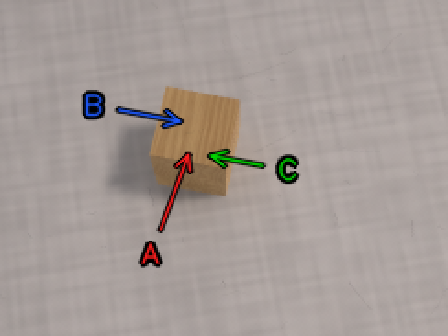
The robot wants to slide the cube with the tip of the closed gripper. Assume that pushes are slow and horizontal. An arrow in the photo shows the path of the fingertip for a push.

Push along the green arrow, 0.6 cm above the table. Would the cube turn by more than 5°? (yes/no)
no
